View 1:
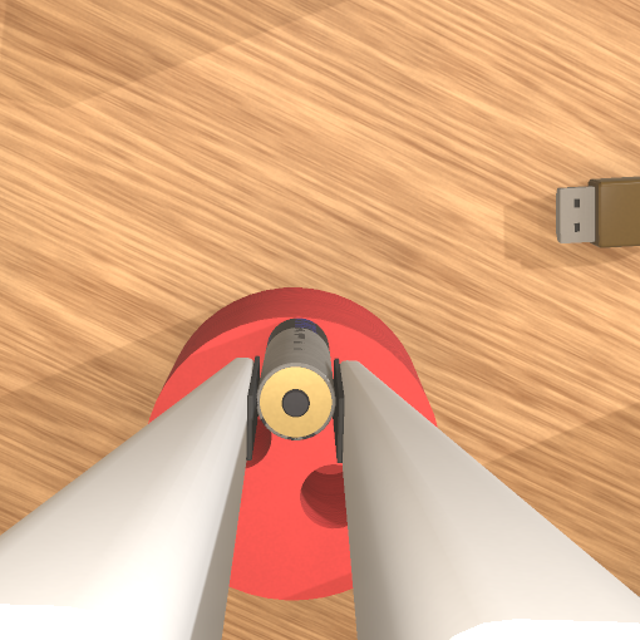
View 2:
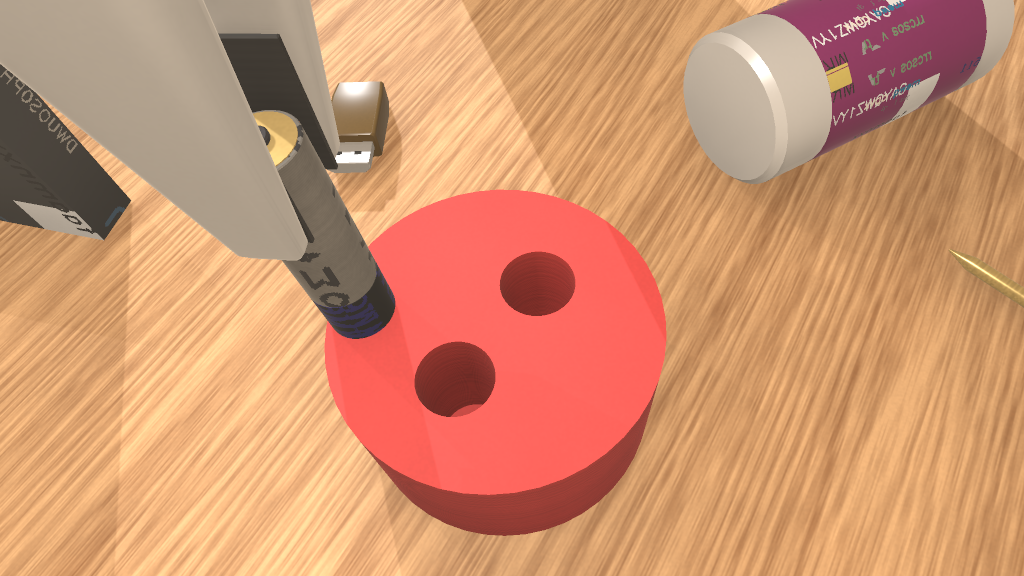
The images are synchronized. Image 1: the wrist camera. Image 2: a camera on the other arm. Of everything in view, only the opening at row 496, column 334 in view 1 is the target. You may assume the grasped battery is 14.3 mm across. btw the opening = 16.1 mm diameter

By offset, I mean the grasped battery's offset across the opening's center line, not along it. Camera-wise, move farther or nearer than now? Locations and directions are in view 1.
Farther
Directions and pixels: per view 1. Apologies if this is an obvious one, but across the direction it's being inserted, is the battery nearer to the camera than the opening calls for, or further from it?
nearer
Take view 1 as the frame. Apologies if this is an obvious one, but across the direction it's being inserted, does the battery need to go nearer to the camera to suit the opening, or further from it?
further
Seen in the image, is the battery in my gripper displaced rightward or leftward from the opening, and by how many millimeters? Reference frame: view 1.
Leftward, 7.0 mm
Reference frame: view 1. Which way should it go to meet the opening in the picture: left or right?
Right
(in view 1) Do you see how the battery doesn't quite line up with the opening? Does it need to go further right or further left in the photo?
It needs to go further right.
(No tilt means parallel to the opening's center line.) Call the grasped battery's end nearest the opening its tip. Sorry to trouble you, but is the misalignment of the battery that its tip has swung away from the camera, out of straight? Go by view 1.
Yes
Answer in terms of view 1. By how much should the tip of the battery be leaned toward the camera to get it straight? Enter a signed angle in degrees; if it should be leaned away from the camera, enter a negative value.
3.3°
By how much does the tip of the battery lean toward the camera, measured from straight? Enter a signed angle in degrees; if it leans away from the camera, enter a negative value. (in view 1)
-3.3°
